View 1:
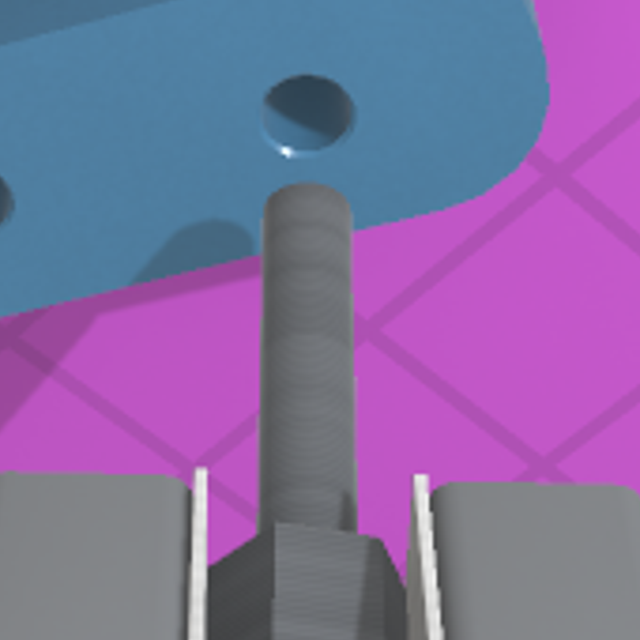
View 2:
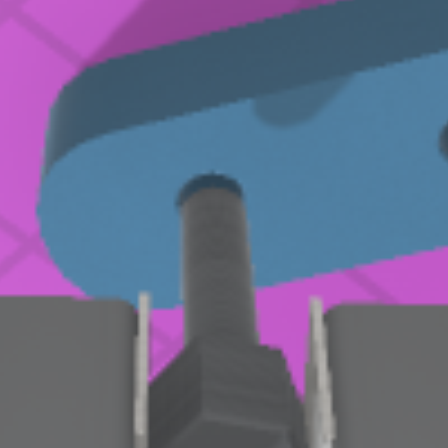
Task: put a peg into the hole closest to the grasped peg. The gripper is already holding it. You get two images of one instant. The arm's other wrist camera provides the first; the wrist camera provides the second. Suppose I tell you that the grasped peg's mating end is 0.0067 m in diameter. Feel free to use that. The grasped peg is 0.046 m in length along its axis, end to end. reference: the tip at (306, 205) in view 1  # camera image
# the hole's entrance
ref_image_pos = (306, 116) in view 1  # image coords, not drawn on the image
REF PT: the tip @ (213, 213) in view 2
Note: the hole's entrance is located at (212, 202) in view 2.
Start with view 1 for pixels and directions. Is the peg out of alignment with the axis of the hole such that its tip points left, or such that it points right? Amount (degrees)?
Right, 1°
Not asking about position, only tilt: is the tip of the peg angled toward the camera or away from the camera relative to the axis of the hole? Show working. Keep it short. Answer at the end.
If it were straight, the peg would be seen about 35° from end-on
It's seen about 46° from end-on
Its tail end leans 46 - 35 = 11° away from the camera, so its tip points toward the camera
Answer: Toward
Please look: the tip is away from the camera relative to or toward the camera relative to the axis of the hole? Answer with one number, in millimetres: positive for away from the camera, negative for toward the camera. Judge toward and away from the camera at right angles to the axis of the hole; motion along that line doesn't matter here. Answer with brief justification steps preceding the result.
View 1: tip at (306, 205), hole at (306, 116)
View 2: tip at (213, 213), hole at (212, 202)
Let g be the gap along the axis, d the offset away from view 1's camera, and s the offset to the right in view 1
s ≈ -0.2 mm
In view 1 it looks 6.8 mm out along the axis: 0.53 g + 0.85 d = 6.8
In view 2 it looks 1.1 mm out along the axis: 0.62 g - 0.79 d + 0.01 s = 1.1
Solving: g = 6.7 mm, d = 3.8 mm
Answer: 3.8
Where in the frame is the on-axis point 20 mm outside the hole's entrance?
(311, 268)
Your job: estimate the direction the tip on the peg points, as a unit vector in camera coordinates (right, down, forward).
[0.04, -0.66, 0.75]
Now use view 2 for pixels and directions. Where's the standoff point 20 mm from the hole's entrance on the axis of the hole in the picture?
(214, 330)
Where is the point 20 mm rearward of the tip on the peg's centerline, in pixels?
(219, 314)
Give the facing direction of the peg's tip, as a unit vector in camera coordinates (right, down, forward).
[0.01, -0.32, 0.95]
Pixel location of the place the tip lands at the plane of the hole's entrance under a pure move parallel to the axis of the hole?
(212, 173)
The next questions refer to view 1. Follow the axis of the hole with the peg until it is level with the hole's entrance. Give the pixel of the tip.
(305, 157)
